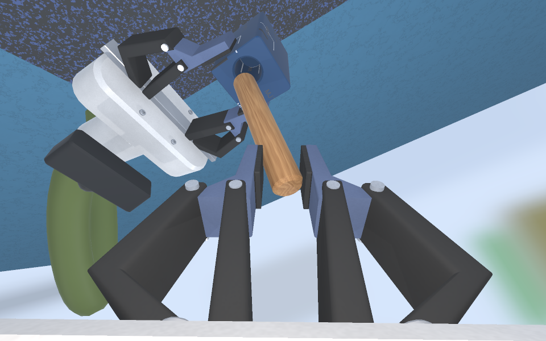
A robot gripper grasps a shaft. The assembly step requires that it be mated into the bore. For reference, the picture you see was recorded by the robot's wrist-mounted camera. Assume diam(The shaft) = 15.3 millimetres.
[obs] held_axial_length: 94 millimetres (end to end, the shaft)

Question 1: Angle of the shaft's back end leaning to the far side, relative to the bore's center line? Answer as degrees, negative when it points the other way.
0.2

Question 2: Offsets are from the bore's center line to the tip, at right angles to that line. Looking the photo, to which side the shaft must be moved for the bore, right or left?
Right

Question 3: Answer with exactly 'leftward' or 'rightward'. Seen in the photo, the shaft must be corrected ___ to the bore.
rightward

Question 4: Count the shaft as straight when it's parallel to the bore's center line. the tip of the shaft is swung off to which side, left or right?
left

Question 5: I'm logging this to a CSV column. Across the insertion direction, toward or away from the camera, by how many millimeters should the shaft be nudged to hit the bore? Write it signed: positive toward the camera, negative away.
6

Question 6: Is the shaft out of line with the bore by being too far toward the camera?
No

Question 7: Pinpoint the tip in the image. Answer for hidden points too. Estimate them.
[243, 82]

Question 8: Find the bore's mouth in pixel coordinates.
[247, 71]

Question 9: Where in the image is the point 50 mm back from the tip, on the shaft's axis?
[263, 127]

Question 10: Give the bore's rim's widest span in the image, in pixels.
28 px

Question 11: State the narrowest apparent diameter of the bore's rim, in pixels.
26 px

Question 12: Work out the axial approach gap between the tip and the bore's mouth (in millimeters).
3 mm

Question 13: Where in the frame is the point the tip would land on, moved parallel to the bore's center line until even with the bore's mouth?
[244, 79]
